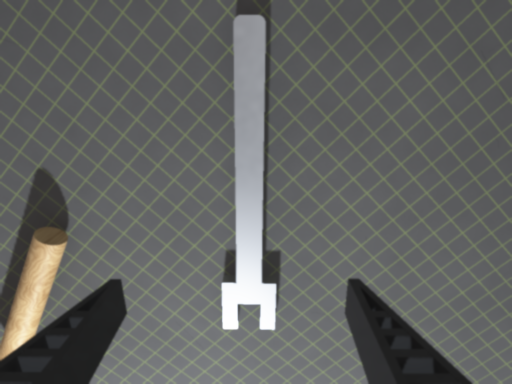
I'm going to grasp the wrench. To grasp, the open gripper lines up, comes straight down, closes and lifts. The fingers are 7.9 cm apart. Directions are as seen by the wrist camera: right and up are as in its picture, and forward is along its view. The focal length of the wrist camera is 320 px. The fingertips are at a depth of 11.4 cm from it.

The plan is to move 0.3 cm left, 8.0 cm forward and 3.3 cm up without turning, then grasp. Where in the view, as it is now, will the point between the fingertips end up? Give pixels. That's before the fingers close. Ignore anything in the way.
(238, 198)

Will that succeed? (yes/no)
yes
